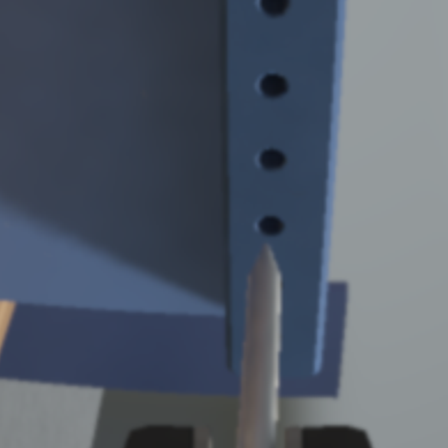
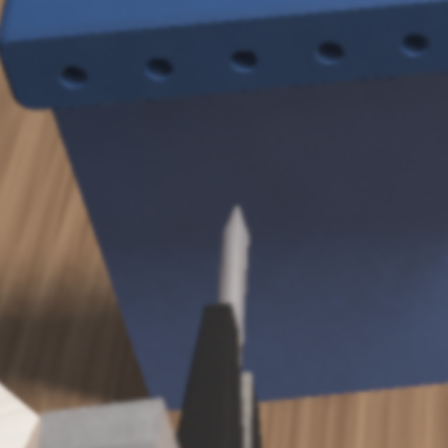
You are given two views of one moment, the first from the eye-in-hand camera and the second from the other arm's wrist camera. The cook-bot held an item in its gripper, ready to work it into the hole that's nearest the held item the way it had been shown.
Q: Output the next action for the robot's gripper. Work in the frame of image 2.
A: It's lined up and straight, so push it straight in.
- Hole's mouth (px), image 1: [272, 86]
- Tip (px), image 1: [266, 245]
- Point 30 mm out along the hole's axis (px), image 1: [268, 214]
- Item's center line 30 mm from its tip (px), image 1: [256, 436]
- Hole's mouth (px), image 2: [244, 61]
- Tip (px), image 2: [237, 207]
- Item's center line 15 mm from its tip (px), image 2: [232, 277]
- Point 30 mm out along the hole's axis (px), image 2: [237, 182]
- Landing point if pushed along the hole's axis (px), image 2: [246, 61]
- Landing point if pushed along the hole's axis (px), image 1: [271, 87]
